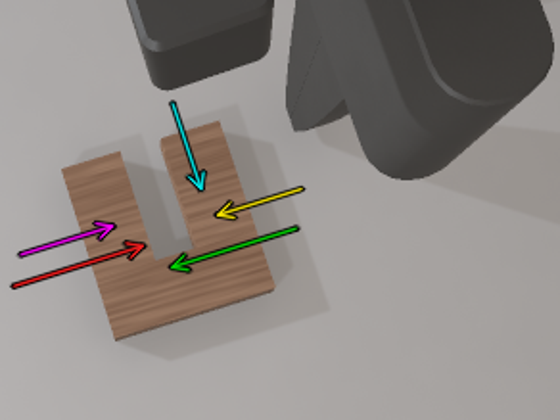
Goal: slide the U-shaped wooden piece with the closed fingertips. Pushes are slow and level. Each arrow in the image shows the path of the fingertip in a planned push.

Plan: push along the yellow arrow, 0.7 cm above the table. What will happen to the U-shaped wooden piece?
It slides along with almost no turn.
